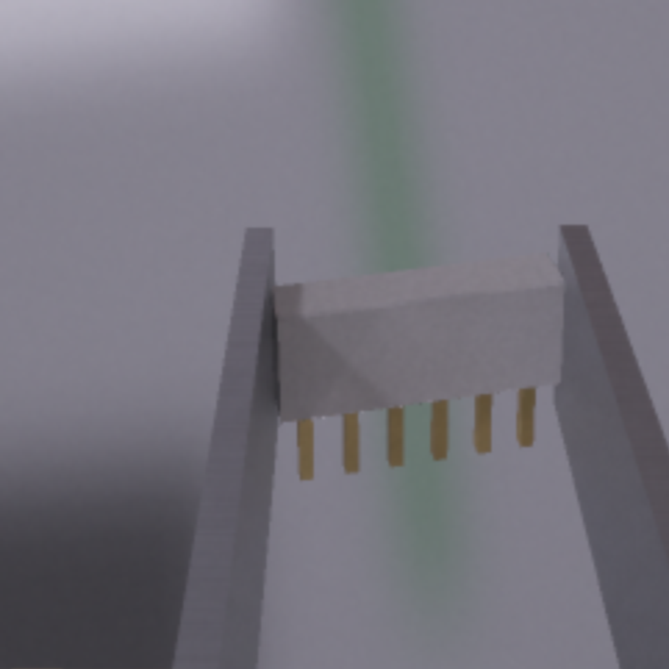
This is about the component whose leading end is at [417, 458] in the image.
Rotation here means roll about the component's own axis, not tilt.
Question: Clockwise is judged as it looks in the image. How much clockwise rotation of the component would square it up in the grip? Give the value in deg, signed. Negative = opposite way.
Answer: 12
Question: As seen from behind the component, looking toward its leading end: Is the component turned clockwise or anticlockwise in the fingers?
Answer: anticlockwise
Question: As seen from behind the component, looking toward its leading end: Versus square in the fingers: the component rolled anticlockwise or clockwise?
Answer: anticlockwise
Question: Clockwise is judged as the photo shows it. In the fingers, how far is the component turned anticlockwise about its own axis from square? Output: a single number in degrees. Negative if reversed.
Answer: 12
